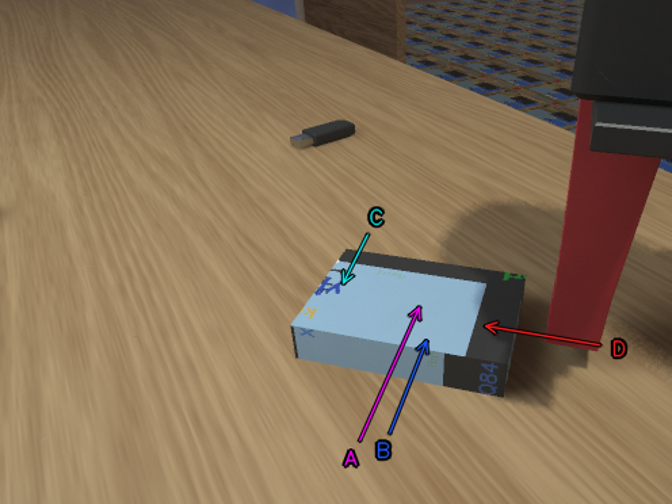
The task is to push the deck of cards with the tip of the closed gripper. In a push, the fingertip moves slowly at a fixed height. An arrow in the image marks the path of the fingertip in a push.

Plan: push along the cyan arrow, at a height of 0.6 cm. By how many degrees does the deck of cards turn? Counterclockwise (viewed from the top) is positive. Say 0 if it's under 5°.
20
